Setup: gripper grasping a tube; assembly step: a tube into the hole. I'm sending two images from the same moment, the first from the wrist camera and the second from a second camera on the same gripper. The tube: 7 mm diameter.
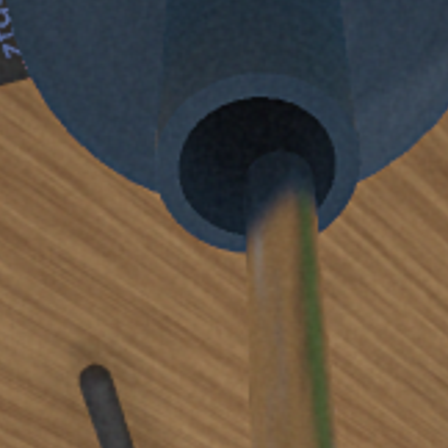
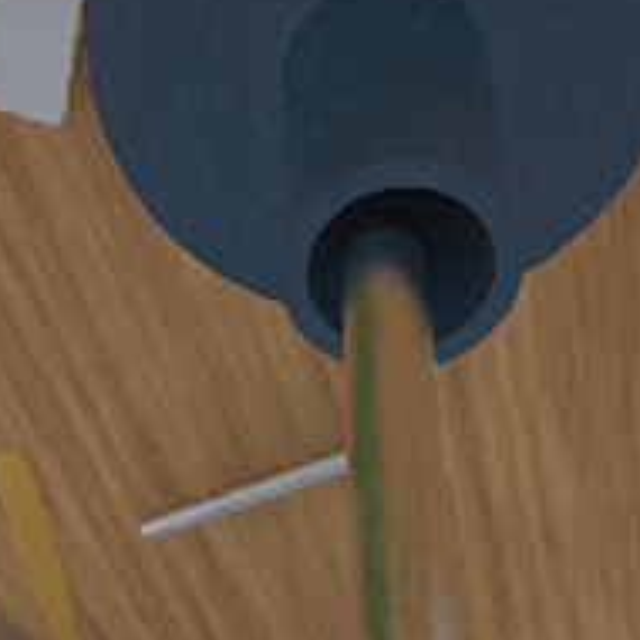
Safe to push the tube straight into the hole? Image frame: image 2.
Yes. It's lined up and straight, so guide it straight in.
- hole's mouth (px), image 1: (256, 170)
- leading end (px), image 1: (278, 182)
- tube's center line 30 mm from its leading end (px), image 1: (291, 400)
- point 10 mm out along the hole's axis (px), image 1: (258, 233)
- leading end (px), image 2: (383, 265)
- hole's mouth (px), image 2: (400, 273)
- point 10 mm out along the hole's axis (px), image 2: (406, 350)
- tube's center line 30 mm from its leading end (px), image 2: (399, 531)
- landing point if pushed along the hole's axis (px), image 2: (383, 256)
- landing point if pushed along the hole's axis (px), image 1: (278, 175)
